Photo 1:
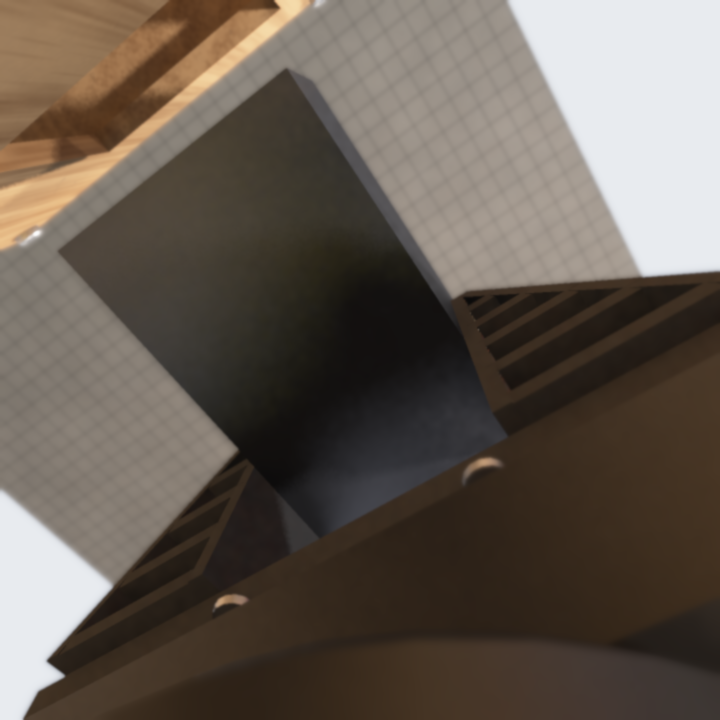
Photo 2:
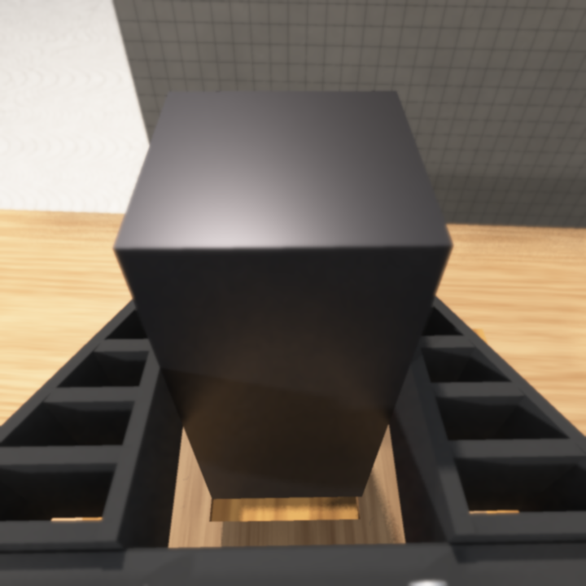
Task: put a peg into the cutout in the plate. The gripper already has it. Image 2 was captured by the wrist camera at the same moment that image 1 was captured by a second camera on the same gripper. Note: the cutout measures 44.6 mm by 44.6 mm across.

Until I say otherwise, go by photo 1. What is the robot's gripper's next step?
It's lined up and straight, so slide it straight in.

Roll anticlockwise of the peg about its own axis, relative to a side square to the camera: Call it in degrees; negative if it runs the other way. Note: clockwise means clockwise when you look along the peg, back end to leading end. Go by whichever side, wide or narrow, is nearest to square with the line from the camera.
15

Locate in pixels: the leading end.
[203, 153]

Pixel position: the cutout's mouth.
[152, 78]

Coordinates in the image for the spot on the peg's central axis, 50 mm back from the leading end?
[369, 373]

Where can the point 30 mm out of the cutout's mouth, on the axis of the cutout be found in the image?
[268, 234]

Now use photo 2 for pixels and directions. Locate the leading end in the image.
[286, 427]

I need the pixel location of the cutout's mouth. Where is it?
[284, 446]

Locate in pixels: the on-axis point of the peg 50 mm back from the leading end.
[285, 328]

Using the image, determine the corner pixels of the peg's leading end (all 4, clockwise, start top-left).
[224, 369], [347, 368], [362, 496], [211, 499]

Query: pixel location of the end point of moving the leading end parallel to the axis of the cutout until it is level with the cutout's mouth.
[286, 444]

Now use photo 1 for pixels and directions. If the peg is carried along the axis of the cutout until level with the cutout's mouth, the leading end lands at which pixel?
[150, 82]
